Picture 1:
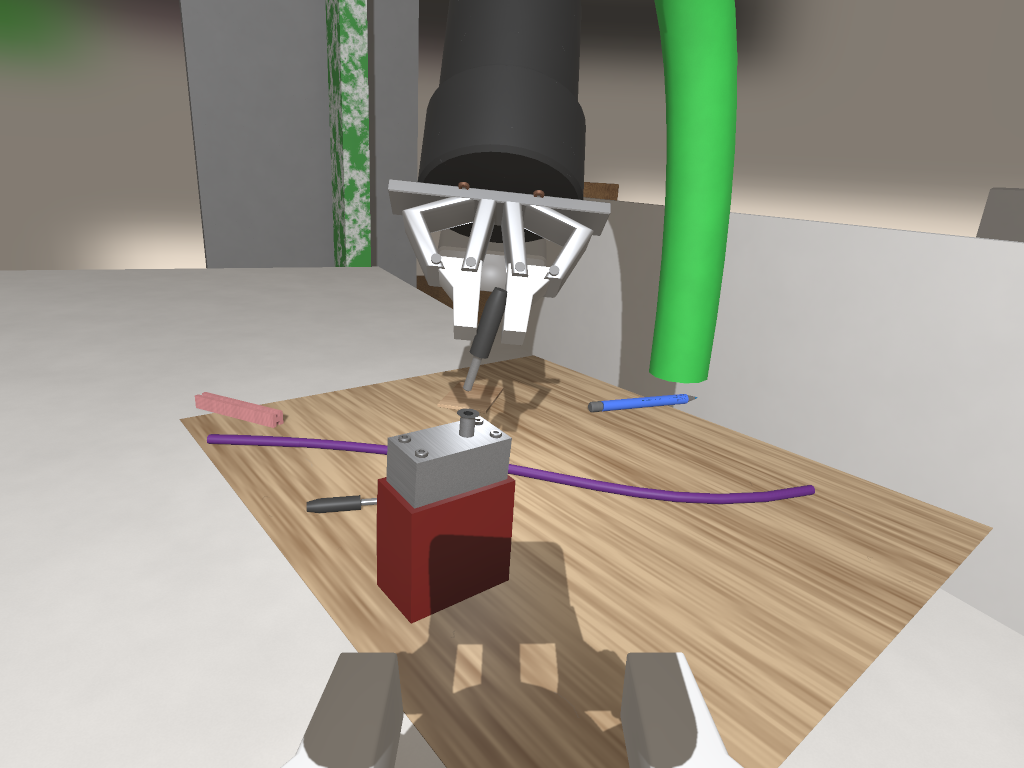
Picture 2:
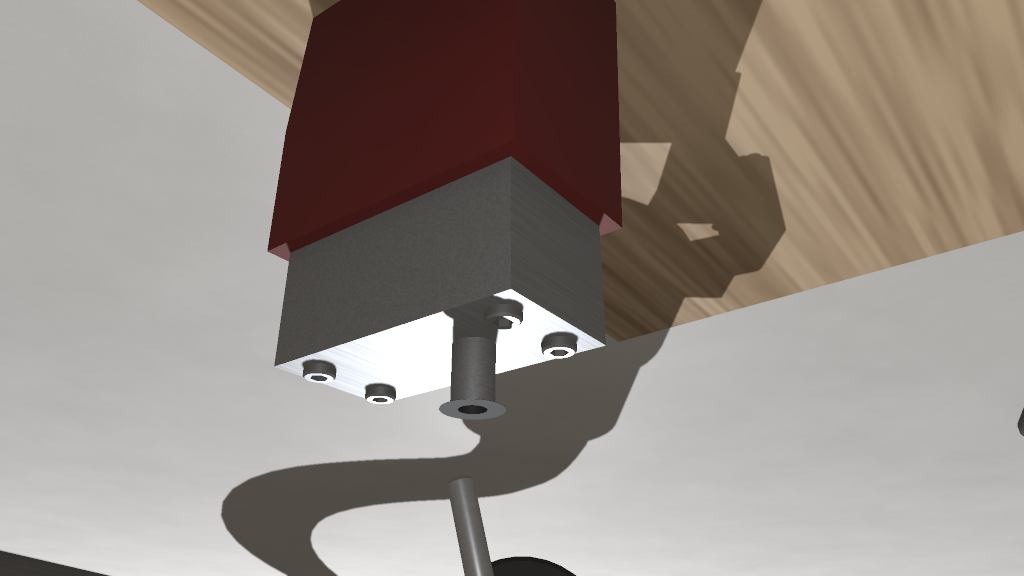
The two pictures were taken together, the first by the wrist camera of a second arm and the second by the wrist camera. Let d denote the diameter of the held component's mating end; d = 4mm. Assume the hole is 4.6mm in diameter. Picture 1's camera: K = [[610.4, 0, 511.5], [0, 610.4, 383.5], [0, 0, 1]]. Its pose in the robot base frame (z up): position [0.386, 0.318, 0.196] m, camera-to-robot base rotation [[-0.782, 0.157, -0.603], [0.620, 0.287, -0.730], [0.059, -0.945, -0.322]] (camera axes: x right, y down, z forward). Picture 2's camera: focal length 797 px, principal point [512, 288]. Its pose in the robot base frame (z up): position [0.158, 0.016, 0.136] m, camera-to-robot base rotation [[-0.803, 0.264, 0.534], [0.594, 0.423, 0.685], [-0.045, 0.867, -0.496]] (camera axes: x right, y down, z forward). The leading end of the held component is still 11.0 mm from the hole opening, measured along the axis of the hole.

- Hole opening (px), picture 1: [468, 413]
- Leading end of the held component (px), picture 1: [466, 389]
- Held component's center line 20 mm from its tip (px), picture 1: [480, 350]
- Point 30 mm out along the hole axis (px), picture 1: [473, 352]
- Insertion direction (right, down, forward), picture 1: [-0.11, 0.92, 0.38]
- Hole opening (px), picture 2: [472, 409]
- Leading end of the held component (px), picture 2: [459, 478]
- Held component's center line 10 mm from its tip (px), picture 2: [473, 546]
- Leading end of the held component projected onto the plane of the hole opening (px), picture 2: [461, 406]
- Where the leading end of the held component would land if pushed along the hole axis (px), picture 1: [464, 411]

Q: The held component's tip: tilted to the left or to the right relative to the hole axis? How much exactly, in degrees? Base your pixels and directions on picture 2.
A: 13 degrees left

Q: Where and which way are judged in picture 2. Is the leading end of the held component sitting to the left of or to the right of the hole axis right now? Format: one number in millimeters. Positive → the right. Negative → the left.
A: -1.7

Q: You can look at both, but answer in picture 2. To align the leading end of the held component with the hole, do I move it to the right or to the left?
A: Right

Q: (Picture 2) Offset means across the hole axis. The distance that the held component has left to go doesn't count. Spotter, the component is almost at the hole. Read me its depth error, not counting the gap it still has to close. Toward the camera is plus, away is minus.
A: +1.3 mm
